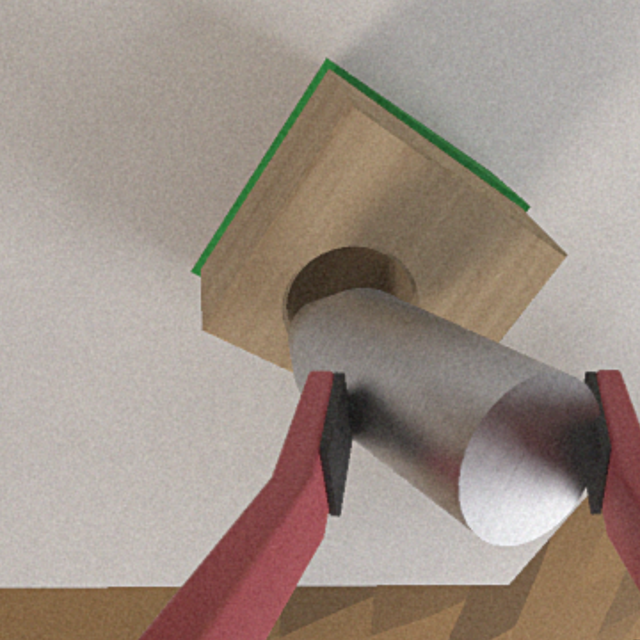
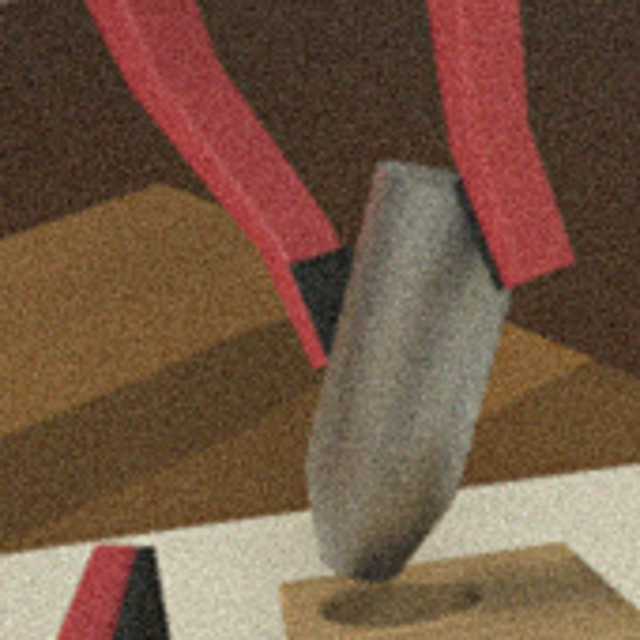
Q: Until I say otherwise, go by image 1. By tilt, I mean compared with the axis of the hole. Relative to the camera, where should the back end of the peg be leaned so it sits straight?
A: Away from the camera
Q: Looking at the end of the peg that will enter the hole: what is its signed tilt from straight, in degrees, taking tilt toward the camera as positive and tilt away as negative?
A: -5°
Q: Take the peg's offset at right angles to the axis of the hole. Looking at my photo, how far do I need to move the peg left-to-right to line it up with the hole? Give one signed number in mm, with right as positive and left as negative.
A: +9.1 mm
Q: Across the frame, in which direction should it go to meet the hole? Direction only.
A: right
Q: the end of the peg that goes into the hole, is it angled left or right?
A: left
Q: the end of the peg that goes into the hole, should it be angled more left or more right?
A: right
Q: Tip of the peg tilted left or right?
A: Left
